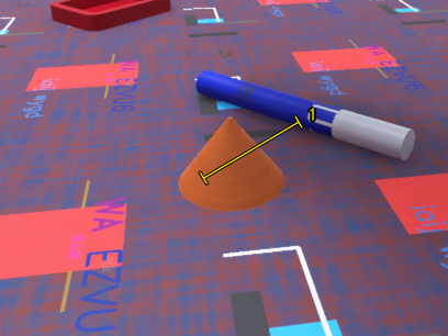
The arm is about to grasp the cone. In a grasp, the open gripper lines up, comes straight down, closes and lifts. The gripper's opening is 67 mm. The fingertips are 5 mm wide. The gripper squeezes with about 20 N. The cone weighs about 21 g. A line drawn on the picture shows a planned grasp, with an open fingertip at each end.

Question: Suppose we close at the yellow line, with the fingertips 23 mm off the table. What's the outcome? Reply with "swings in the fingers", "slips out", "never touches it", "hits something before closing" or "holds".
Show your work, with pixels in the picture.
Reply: Open fingertips: (203, 178) and (298, 122)
Way in: clear.
Between the pads: nothing. They close 3 mm to the side of it.
Answer: never touches it
